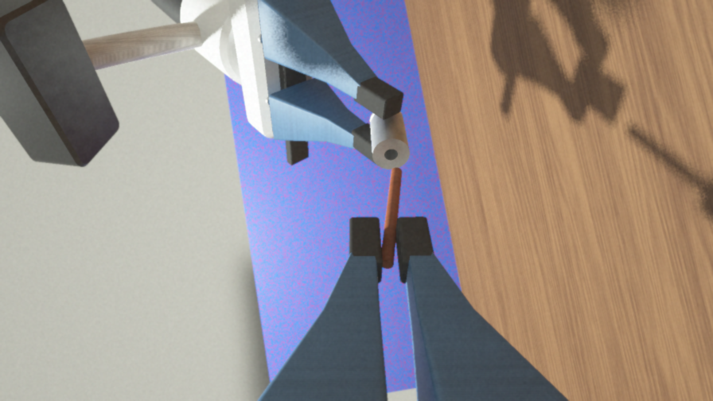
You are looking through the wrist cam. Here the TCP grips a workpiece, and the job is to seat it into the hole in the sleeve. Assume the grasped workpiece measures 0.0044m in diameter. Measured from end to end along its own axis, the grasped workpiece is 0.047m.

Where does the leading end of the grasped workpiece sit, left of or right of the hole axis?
right
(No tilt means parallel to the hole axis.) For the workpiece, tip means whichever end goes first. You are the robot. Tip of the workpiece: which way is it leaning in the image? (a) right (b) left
a
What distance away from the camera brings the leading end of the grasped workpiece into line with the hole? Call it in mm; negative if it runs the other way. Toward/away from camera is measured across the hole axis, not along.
-4.0
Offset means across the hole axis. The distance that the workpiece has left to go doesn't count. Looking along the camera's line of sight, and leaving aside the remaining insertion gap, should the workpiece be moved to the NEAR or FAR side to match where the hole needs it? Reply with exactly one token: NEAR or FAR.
NEAR
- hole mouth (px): [391, 154]
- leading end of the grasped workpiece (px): [396, 171]
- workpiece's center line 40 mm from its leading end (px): [388, 248]
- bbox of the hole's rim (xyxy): [384, 149, 397, 160]
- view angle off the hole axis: 36°
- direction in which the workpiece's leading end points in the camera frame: [0.14, -0.68, 0.72]
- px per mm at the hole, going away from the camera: 2.0
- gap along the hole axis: 6.2 mm
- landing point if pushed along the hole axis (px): [395, 162]
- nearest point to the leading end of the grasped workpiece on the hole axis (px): [392, 163]
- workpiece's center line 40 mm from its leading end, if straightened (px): [407, 248]
